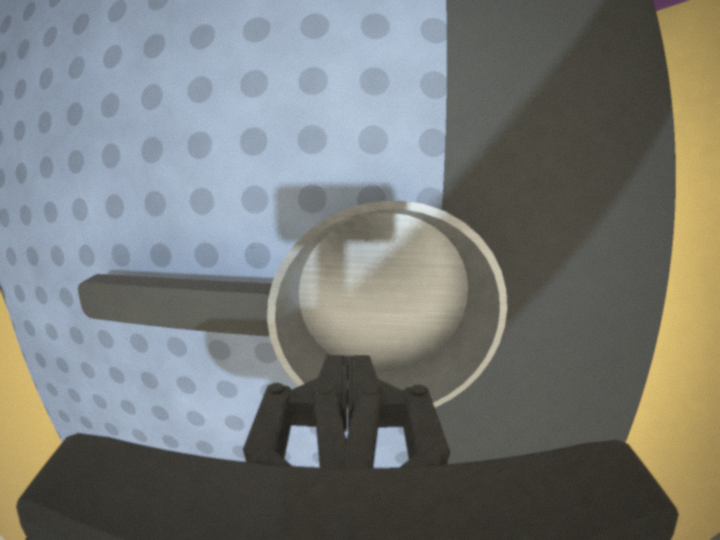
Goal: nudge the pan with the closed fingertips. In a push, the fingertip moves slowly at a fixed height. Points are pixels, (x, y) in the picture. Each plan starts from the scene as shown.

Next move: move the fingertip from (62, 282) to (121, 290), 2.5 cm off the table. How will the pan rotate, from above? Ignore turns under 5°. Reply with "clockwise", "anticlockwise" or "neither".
neither

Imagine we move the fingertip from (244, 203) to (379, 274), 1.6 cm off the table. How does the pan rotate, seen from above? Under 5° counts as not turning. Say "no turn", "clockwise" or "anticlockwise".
clockwise

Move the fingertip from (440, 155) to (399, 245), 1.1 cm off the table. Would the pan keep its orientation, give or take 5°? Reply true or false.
true
